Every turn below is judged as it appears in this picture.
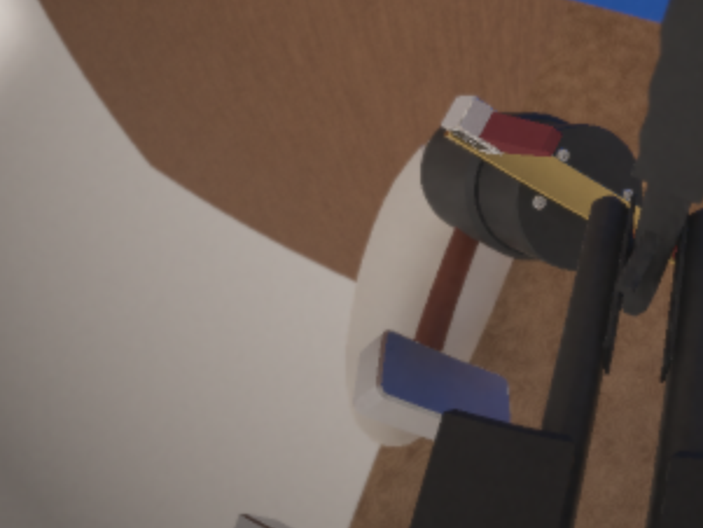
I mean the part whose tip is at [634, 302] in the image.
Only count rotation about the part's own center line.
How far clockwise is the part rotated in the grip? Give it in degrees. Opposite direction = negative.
17

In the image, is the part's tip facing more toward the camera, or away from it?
away
